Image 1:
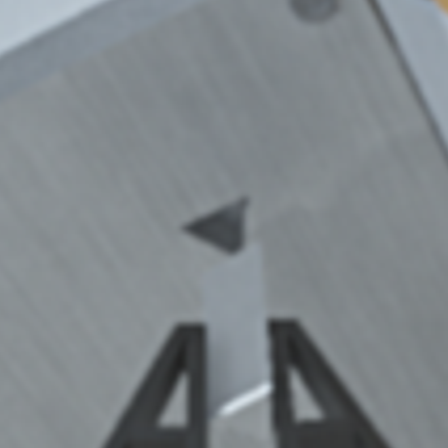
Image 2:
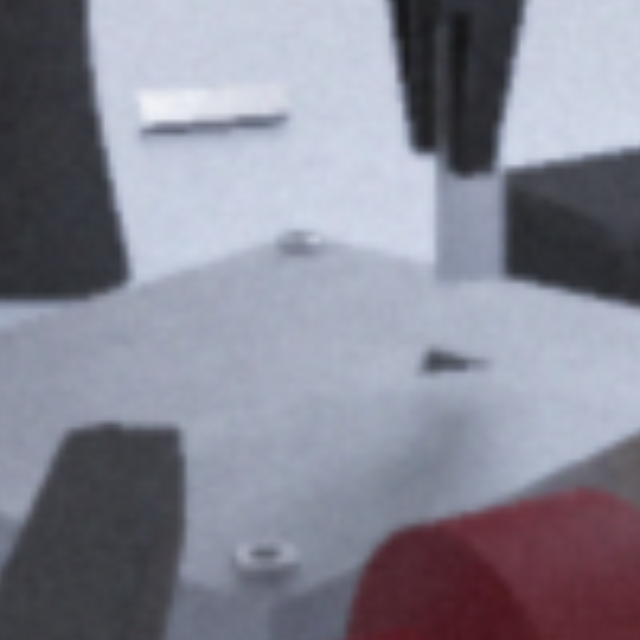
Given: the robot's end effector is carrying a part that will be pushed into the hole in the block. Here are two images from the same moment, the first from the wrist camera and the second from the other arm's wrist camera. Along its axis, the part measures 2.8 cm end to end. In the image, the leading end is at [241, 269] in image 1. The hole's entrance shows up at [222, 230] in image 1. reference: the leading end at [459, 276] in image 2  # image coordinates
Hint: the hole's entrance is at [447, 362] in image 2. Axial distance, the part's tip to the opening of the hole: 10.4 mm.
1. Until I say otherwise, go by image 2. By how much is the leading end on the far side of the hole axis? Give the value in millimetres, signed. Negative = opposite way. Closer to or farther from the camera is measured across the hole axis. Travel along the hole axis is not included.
-1.8
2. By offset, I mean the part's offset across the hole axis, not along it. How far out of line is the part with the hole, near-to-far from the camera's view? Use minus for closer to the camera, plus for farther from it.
-1.8 mm
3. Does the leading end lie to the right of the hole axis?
yes
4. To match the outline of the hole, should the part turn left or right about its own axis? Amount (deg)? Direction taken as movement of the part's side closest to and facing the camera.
left, 6.2°
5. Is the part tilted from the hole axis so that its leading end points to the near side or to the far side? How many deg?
far side, 0.5°
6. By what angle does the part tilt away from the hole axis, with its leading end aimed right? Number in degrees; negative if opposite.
-0.6
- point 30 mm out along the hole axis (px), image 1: [223, 372]
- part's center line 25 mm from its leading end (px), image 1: [249, 397]
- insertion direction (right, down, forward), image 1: [-0.07, -0.56, 0.82]
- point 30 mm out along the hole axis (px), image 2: [443, 99]
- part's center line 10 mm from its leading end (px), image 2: [459, 188]
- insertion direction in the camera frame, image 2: [0.01, 0.99, 0.16]
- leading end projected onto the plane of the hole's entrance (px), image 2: [460, 367]
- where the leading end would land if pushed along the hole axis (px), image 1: [240, 225]
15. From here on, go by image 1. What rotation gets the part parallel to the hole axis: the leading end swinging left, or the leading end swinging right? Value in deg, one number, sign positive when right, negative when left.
0.7
